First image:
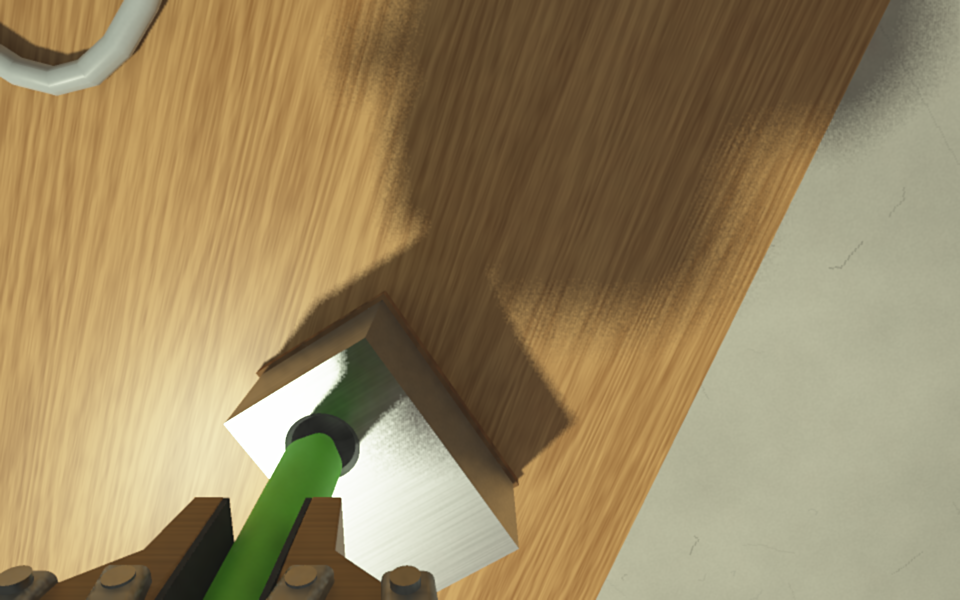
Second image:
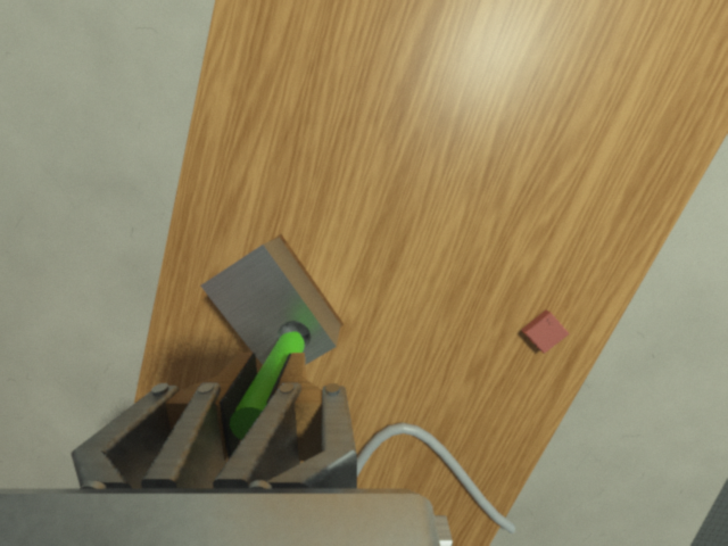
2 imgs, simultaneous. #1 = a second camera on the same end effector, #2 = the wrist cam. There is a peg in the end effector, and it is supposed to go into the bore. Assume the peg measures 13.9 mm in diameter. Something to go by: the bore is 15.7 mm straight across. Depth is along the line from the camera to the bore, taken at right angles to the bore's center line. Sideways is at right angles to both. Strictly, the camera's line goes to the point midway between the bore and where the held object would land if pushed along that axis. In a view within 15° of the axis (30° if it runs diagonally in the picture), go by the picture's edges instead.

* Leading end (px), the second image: [294, 337]
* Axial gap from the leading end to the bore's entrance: 0.2 mm
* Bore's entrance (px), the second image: [294, 336]
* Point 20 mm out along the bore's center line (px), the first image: [301, 494]
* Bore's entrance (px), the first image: [322, 447]
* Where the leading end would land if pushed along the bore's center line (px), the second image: [295, 337]
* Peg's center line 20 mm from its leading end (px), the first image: [298, 493]
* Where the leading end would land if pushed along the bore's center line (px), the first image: [320, 445]
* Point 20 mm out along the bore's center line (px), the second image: [284, 355]
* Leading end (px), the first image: [320, 446]
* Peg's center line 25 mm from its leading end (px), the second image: [282, 361]
